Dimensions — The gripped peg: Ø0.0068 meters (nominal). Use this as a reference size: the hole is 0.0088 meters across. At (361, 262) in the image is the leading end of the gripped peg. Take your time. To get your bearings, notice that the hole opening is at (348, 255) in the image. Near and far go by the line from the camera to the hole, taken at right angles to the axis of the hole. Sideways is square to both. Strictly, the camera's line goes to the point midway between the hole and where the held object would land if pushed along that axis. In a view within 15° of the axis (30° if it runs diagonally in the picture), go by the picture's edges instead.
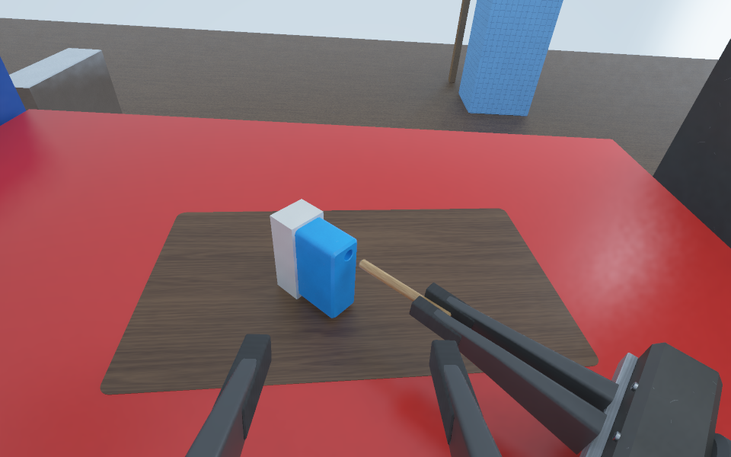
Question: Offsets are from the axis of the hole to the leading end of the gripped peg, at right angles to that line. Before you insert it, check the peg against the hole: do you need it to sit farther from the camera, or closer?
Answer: Closer
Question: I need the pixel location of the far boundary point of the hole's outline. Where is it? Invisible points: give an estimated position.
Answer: (351, 257)
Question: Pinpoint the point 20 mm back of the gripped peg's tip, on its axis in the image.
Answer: (382, 276)
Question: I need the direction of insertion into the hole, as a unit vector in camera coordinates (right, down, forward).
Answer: [-0.76, -0.43, 0.49]
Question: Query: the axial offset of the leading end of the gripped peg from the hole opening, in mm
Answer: 10
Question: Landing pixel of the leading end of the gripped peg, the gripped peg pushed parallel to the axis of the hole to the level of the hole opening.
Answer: (350, 255)
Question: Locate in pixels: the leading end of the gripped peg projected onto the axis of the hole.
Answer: (359, 262)
